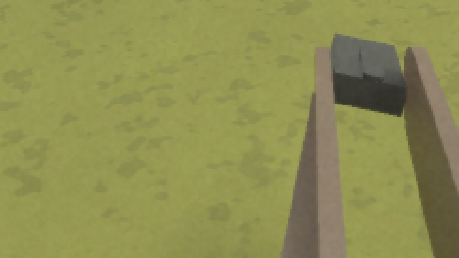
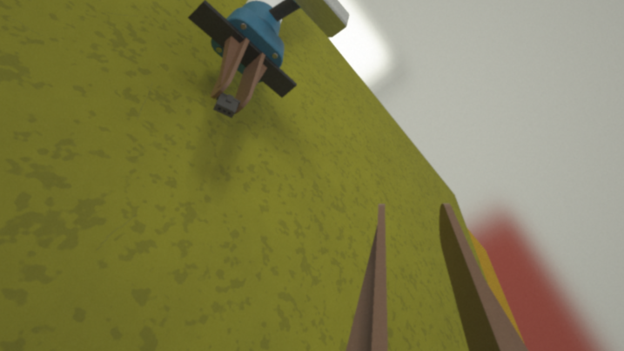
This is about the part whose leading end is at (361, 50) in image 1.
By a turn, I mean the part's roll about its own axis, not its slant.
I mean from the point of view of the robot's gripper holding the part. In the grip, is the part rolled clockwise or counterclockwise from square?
Clockwise
